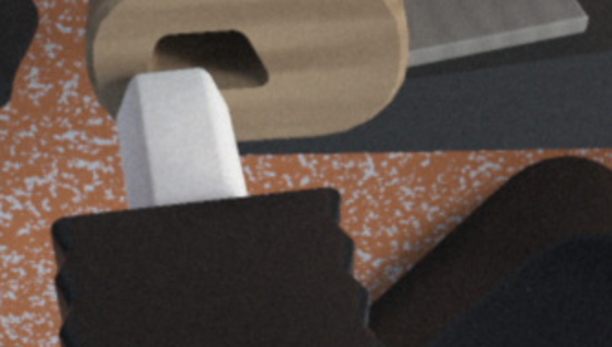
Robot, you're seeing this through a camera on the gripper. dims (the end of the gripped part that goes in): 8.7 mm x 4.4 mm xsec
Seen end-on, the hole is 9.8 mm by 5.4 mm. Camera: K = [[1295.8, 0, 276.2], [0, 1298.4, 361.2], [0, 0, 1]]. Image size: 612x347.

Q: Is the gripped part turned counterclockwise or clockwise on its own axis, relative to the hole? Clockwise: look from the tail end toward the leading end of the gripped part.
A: Clockwise

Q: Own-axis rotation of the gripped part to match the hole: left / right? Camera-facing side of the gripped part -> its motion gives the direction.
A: Left

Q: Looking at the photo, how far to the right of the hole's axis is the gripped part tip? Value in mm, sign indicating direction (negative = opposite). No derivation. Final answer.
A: -2.6
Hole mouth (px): (204, 62)
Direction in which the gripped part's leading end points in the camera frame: [-0.17, -0.76, 0.63]

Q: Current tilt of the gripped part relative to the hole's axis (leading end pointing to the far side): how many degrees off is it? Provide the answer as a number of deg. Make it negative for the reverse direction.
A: -0.3

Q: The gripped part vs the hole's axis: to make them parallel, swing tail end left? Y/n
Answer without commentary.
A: Yes

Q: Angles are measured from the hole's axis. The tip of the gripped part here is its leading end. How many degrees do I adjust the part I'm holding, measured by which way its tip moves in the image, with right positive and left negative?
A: 7.4°

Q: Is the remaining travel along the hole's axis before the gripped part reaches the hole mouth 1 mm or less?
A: Yes
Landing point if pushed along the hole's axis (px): (170, 87)
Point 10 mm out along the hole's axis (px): (204, 147)
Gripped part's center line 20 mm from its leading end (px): (203, 279)

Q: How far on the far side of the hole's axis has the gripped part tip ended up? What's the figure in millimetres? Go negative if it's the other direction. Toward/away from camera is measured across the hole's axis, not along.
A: 2.5

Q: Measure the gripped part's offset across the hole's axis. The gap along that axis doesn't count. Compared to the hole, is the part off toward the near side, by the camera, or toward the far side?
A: Toward the far side, 2.5 mm.
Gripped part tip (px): (170, 93)
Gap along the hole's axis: 0.7 mm
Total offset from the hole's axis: 3.6 mm
